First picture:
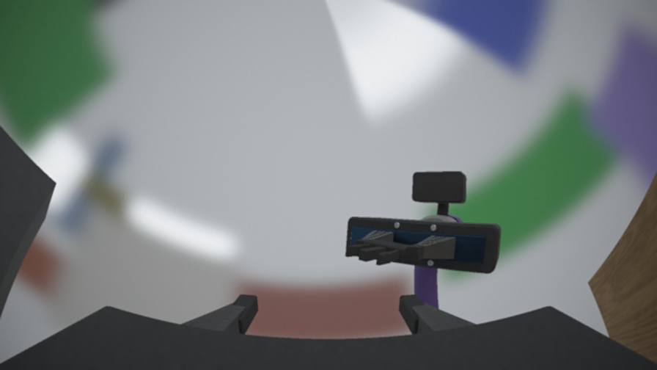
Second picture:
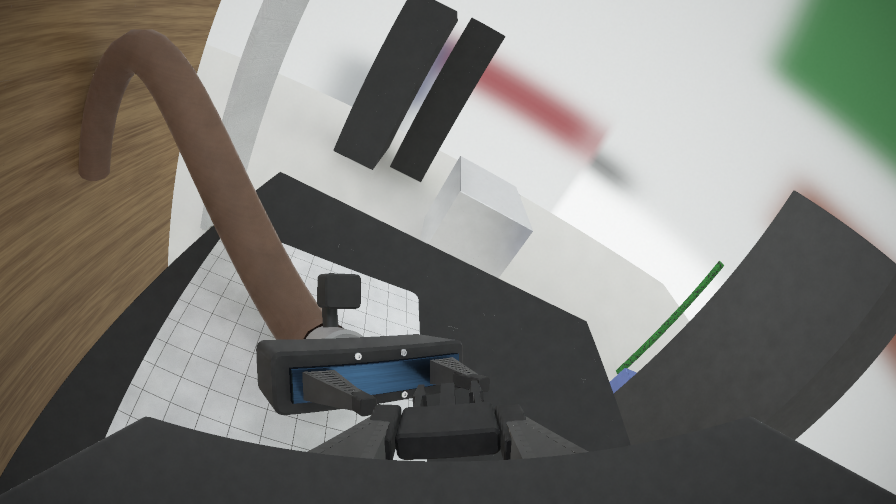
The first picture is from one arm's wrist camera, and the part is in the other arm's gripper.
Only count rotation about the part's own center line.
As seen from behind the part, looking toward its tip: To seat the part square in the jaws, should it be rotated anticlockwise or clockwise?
Clockwise
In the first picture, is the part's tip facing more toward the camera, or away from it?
Toward
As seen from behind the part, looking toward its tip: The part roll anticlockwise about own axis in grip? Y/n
Yes
